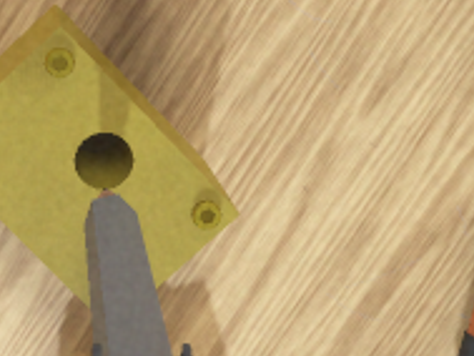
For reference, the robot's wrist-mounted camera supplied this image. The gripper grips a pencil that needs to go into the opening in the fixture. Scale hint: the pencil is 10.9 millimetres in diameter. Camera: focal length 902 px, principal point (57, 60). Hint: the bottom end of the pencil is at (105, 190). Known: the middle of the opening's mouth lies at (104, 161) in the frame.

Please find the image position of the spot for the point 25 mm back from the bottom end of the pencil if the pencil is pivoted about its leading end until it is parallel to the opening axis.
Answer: (116, 231)
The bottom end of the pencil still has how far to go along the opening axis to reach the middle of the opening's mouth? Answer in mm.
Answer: 0 mm
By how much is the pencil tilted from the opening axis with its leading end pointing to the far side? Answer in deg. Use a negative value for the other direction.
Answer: 0
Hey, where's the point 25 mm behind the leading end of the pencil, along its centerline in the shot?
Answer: (112, 232)
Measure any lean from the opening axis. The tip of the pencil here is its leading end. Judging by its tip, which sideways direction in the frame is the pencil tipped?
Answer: Right
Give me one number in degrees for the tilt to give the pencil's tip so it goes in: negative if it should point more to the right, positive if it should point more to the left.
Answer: +2°
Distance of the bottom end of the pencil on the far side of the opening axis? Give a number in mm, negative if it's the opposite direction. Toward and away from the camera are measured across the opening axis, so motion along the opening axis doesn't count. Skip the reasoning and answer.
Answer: 7
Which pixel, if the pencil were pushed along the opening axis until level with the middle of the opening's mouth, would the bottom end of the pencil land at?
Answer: (105, 190)
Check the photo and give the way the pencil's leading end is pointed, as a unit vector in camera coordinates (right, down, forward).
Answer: [0.00, -0.18, 0.98]
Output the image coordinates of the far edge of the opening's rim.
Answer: (111, 188)
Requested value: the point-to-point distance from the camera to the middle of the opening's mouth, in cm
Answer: 19.9 cm
